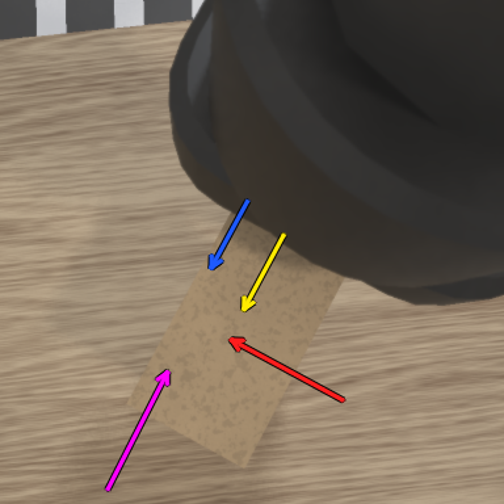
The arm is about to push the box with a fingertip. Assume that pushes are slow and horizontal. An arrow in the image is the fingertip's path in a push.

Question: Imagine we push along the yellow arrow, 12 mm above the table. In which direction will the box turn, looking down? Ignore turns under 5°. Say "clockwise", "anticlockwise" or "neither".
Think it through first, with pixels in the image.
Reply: The push goes from (283, 235) to (243, 309).
In the image, it goes mostly down.
The center of mass is at (229, 337).
The push's line passes through the center of mass.
Pushing down, through the center of mass, slides it with almost no turn.
Answer: neither
